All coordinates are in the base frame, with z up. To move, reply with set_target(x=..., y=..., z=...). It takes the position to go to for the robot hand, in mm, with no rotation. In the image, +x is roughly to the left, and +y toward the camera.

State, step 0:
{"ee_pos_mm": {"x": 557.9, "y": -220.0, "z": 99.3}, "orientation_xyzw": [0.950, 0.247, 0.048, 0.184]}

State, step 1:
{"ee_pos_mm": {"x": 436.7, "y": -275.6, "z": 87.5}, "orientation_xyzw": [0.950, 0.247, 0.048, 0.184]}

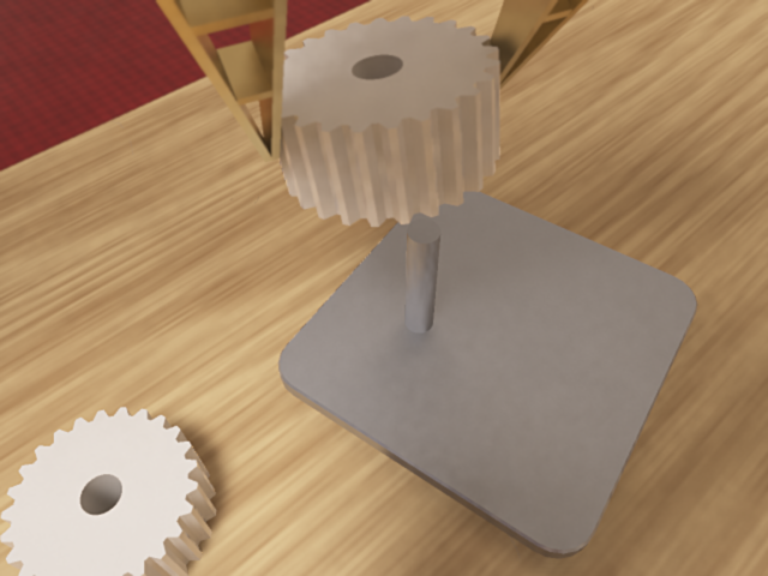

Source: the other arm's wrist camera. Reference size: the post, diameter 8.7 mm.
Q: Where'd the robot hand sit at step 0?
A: {"x": 557.9, "y": -220.0, "z": 99.3}
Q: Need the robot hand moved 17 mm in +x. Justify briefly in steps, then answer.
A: Now at {"x": 436.7, "y": -275.6, "z": 87.5}
Move by {"x": 17.0, "y": 0.0, "z": 0.0}
x: 436.7 + 17.0 = 453.7
y: -275.6 + 0.0 = -275.6
z: 87.5 + 0.0 = 87.5
So: set_target(x=453.7, y=-275.6, z=87.5)
